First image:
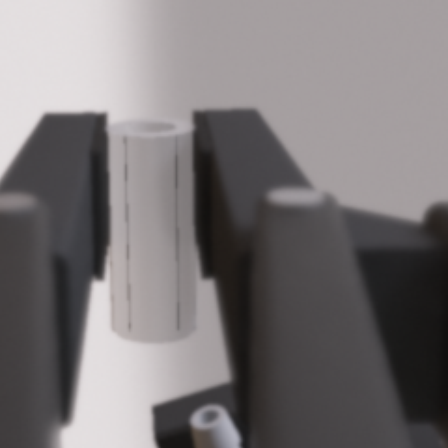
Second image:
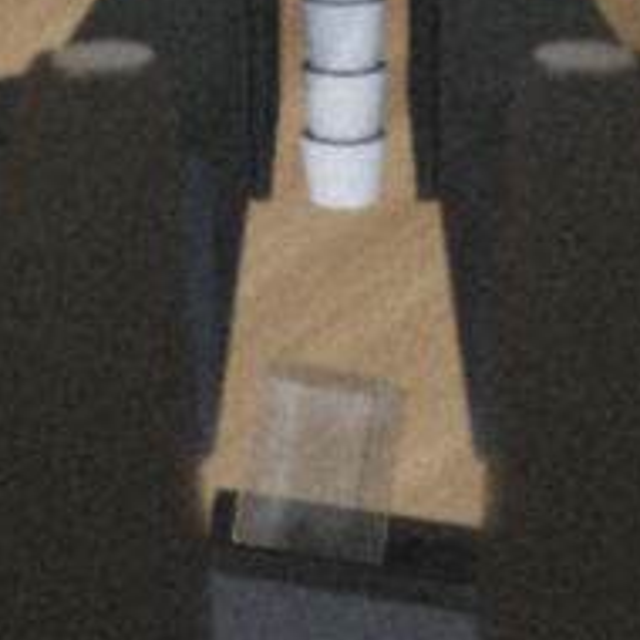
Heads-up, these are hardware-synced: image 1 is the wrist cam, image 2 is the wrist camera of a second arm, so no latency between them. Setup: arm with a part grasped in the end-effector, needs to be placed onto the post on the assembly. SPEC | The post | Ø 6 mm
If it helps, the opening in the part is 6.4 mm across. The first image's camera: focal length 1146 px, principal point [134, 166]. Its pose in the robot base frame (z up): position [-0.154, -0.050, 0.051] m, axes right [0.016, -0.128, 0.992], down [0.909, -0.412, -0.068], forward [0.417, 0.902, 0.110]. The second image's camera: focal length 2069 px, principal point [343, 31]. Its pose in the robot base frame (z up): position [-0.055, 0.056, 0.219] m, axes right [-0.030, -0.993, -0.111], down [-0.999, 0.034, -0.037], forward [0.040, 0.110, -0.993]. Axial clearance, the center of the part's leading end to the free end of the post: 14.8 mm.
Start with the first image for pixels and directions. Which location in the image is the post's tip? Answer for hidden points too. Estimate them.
[208, 416]
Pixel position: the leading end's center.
[154, 327]
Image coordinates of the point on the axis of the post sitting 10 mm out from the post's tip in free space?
[186, 355]
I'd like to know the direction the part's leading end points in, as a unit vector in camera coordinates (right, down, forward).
[0.02, 0.97, 0.24]
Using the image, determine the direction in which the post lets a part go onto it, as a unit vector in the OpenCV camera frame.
[0.30, 0.88, 0.38]
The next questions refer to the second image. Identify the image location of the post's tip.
[343, 196]
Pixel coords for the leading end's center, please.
[334, 376]
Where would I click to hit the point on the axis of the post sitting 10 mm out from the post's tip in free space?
[343, 330]
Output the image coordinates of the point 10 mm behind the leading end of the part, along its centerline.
[312, 513]
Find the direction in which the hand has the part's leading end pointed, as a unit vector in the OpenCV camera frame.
[0.16, -0.99, 0.04]
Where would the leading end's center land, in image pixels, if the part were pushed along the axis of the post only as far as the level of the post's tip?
[334, 183]
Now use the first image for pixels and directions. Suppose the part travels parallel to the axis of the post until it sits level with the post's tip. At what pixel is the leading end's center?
[186, 419]
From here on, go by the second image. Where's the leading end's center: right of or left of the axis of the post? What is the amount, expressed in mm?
Left, 1 mm
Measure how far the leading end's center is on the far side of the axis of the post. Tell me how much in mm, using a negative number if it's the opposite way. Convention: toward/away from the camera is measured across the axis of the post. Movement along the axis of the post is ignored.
3
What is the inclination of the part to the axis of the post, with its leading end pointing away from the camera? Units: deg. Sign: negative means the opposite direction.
16
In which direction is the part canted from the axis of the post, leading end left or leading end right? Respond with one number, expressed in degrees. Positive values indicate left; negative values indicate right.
-9
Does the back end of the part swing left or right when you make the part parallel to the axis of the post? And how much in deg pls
Right, 9 degrees
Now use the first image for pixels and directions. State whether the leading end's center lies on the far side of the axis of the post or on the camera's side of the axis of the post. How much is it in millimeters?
Far side, 1 mm
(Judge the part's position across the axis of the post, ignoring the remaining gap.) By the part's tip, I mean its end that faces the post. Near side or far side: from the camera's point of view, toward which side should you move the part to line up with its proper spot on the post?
Near side
